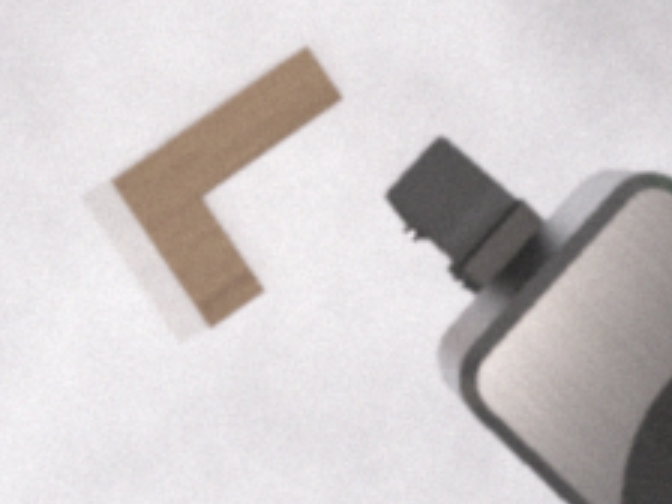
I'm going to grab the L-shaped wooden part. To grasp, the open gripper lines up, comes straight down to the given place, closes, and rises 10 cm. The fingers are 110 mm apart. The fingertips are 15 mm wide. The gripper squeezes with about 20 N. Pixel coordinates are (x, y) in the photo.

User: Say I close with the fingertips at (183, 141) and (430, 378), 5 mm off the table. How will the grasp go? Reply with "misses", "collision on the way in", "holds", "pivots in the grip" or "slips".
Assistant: collision on the way in
